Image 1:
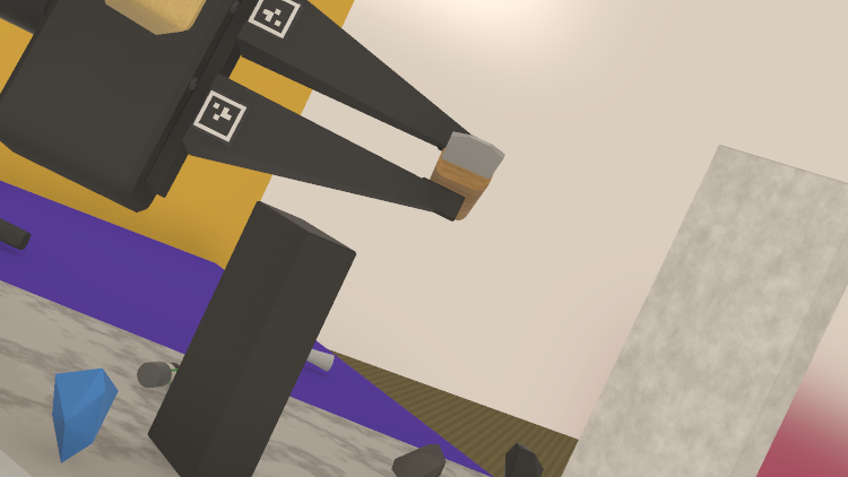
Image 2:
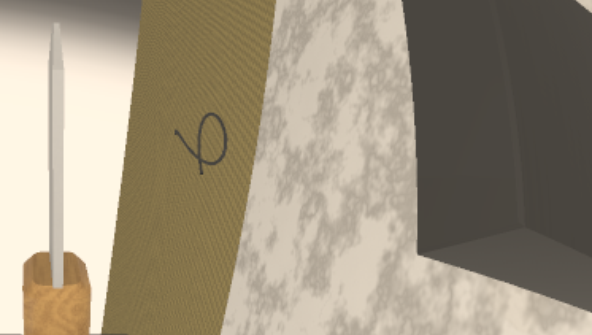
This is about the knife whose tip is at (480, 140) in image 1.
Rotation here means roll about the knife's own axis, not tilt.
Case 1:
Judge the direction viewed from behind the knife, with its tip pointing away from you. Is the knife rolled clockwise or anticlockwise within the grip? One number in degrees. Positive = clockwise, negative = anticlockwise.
3
